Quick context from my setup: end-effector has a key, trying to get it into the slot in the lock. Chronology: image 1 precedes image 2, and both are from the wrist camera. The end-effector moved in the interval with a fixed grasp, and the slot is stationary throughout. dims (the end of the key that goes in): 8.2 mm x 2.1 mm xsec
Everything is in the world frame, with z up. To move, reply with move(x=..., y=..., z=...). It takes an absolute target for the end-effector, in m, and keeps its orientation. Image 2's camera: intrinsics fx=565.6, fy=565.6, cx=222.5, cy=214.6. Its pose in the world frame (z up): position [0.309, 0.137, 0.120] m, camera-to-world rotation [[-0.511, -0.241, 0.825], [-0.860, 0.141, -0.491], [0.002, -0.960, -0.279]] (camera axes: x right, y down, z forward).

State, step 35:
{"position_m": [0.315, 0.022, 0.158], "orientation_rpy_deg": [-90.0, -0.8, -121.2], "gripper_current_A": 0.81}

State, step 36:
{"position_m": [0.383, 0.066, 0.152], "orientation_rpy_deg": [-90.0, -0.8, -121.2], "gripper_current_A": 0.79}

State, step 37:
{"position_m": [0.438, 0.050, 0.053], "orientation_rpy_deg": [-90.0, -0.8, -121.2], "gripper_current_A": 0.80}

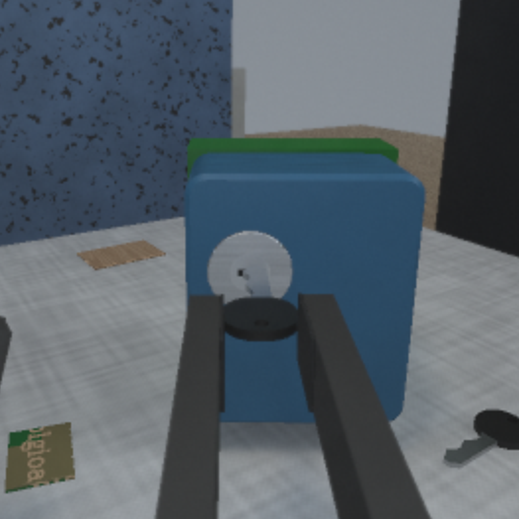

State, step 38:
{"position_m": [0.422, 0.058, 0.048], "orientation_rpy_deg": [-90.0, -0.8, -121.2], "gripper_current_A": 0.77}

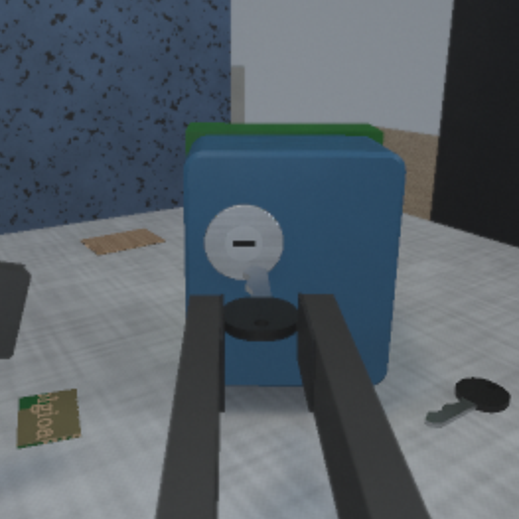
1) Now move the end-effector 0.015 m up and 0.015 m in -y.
move(x=0.422, y=0.043, z=0.063)
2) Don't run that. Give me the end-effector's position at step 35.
[0.315, 0.022, 0.158]
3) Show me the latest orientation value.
[-90.0, -0.8, -121.2]
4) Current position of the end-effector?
[0.422, 0.058, 0.048]
